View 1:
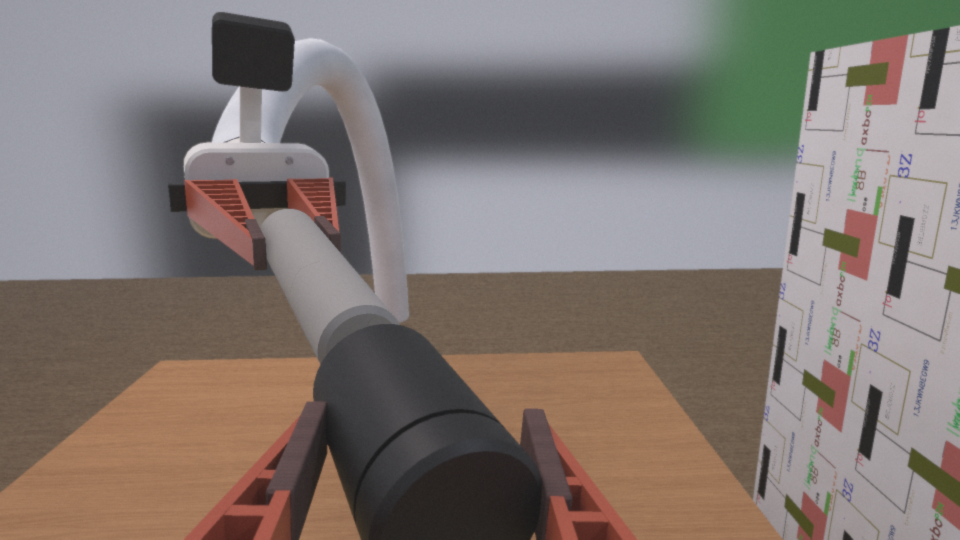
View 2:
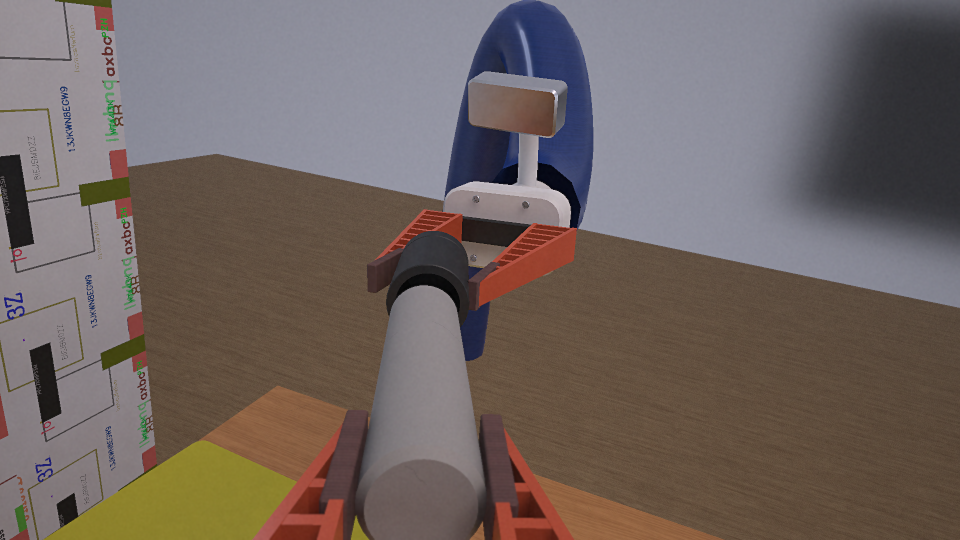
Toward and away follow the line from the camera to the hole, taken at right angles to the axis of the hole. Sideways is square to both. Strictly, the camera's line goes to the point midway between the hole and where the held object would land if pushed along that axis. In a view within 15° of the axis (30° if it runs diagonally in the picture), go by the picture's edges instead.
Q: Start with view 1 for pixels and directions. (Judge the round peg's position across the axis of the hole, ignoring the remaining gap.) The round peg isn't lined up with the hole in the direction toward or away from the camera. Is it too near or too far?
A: Too near

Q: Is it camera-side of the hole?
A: Yes.

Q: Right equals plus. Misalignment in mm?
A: 1 mm

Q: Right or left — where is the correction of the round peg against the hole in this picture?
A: Left

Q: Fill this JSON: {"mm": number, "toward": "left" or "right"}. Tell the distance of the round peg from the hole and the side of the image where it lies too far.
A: {"mm": 1, "toward": "right"}

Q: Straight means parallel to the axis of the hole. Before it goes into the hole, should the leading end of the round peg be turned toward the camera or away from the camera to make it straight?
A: toward

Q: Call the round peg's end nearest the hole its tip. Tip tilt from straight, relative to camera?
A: 5° away from the camera.

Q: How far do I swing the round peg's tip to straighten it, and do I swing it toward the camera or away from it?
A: 5°, toward the camera
